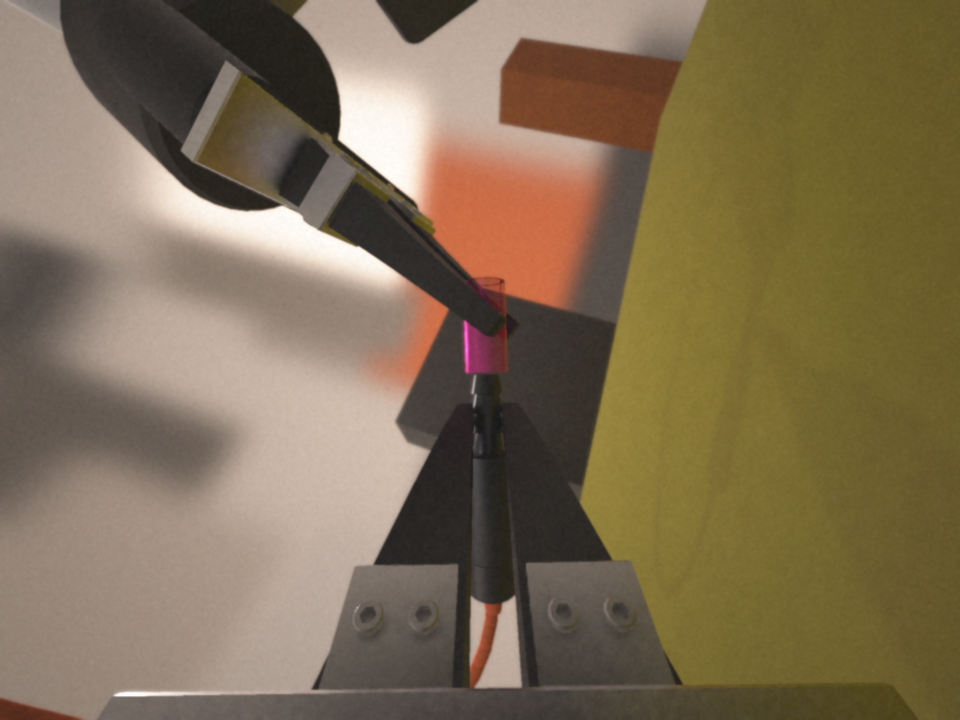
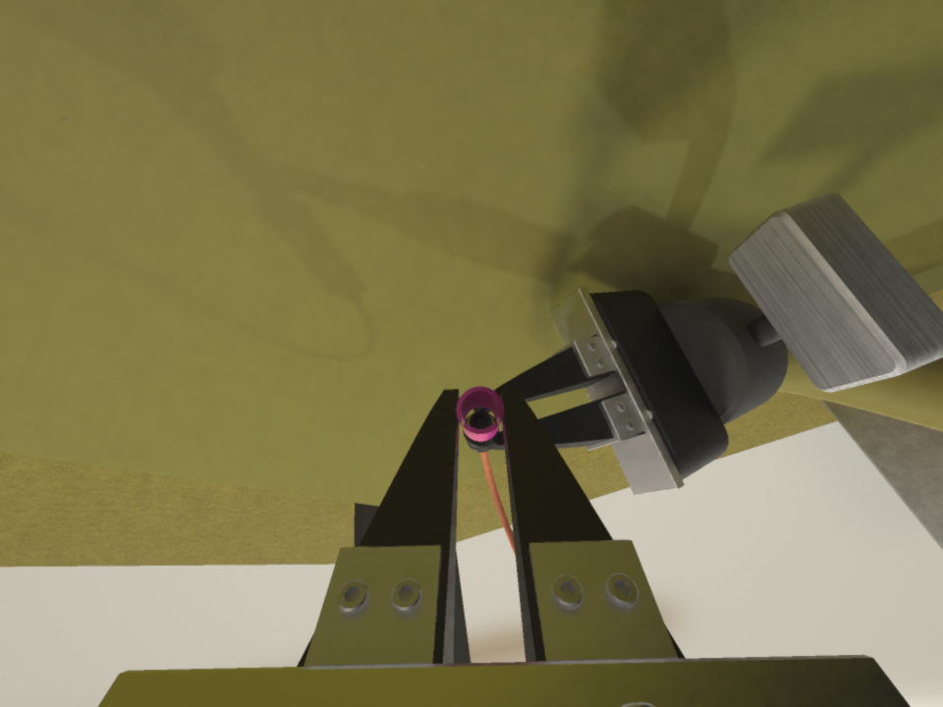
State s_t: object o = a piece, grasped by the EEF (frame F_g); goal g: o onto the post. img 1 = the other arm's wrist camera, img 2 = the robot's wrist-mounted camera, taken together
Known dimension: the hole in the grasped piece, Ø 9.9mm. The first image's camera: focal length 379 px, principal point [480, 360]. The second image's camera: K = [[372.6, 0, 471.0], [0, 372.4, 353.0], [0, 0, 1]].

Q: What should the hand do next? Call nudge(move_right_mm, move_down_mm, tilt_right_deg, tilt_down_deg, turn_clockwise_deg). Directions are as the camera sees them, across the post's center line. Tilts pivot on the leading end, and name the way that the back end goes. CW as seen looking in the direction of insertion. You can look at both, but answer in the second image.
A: nudge(0.0, 0.0, 0, 0, 0)
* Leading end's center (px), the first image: [486, 372]
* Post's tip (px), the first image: [486, 374]
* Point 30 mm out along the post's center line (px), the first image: [483, 274]
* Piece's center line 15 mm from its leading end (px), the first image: [485, 322]
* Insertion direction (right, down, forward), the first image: [0.03, 1.00, -0.01]
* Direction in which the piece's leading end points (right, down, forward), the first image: [0.03, 1.00, -0.01]
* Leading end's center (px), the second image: [480, 422]
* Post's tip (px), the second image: [480, 422]
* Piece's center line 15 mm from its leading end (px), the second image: [480, 415]
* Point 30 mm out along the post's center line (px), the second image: [480, 408]
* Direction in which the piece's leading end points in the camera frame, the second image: [0.03, 0.29, 0.96]
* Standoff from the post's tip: 0.7 mm
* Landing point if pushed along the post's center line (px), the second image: [480, 422]
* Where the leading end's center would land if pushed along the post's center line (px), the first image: [486, 374]
